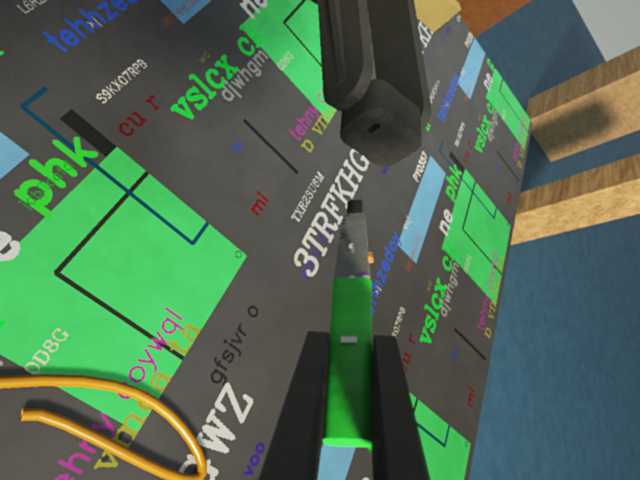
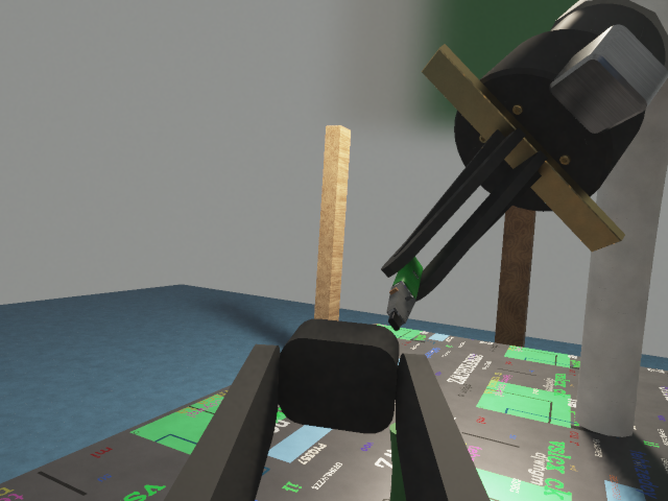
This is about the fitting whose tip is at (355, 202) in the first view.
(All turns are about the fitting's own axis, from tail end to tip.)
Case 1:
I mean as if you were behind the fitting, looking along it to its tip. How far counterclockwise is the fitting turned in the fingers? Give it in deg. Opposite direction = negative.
+9
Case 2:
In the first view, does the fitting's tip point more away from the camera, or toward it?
Away
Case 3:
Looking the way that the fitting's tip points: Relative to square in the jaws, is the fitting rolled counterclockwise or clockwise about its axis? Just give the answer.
Counterclockwise
